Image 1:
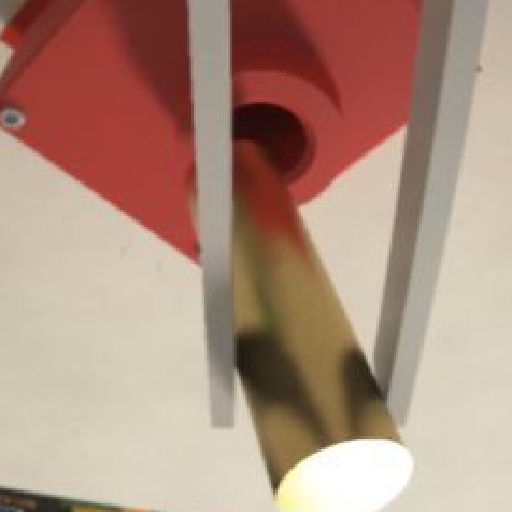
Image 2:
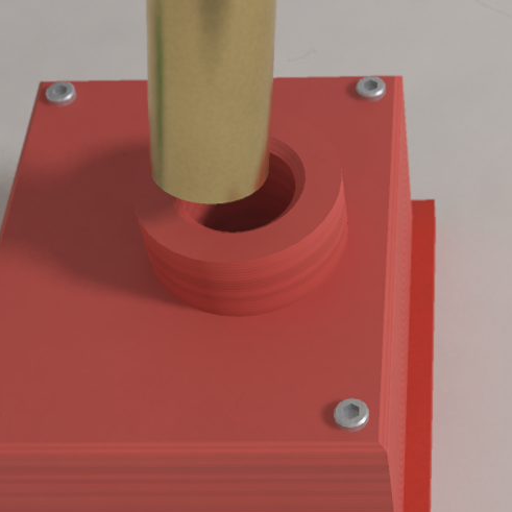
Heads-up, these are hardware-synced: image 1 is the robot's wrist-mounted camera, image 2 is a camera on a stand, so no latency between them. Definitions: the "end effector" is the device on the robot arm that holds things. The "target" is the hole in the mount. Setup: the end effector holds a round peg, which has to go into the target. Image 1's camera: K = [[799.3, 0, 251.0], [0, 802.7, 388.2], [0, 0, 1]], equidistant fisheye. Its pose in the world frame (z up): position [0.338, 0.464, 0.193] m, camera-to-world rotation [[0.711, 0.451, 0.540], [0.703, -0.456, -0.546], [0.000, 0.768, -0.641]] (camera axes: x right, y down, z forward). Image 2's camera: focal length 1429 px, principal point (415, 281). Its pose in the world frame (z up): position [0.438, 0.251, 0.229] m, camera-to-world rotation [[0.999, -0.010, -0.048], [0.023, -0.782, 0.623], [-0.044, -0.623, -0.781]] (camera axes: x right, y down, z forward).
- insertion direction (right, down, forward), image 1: [0.00, -0.77, 0.64]
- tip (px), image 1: (231, 181)
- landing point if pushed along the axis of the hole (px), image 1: (232, 154)
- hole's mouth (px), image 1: (260, 146)
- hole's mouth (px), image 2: (237, 181)
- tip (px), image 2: (209, 166)
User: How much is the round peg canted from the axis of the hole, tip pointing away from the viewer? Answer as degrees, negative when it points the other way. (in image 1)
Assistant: 1
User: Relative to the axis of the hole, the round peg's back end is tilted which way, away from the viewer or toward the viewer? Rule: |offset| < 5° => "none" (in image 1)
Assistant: none
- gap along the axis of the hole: 9.0 mm
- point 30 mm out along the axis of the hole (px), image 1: (262, 246)
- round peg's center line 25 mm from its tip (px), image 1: (263, 266)
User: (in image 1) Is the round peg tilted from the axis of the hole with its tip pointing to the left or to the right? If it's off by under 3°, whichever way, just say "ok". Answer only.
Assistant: left
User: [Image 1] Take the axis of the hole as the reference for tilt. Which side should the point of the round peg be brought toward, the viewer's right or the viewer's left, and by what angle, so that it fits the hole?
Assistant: The viewer's right, 13°
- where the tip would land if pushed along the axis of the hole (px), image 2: (218, 206)
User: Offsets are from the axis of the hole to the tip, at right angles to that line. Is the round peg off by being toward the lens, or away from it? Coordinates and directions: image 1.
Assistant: Away from the lens, 2.0 mm.
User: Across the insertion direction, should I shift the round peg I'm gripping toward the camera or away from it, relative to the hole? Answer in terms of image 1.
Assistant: I should shift it toward the camera.
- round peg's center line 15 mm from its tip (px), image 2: (210, 84)
